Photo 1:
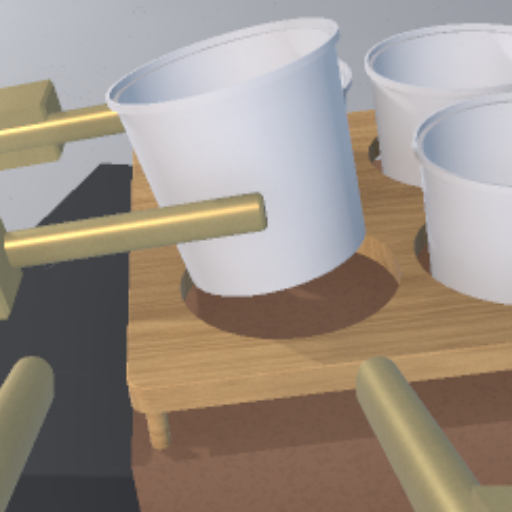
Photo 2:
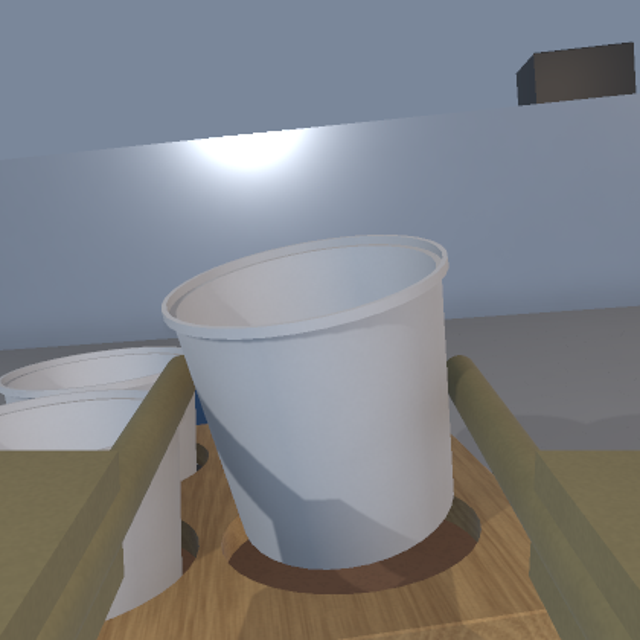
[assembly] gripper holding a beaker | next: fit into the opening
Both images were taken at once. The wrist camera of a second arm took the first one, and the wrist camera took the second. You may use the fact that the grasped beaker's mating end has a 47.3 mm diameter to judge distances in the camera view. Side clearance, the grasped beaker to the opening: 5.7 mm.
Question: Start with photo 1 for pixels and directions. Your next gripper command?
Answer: Tilt the beaker's top 10° right and 6° to the near side, pivoting on its leading end. Then push it straight in.
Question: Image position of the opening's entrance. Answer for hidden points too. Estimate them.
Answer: (289, 275)
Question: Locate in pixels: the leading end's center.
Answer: (276, 250)
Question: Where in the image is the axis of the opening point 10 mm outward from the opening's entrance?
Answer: (286, 242)
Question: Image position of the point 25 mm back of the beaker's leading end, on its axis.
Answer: (251, 164)
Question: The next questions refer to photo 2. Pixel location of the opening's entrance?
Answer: (349, 527)
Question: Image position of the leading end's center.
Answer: (347, 498)
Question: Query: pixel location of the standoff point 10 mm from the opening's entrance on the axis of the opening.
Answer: (346, 484)
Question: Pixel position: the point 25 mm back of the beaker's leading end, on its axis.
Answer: (327, 397)
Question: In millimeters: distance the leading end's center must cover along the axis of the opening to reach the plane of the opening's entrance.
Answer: 7.8 mm
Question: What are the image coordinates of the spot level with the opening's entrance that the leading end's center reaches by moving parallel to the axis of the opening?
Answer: (350, 531)
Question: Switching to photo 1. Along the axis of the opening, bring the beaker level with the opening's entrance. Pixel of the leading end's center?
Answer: (279, 275)
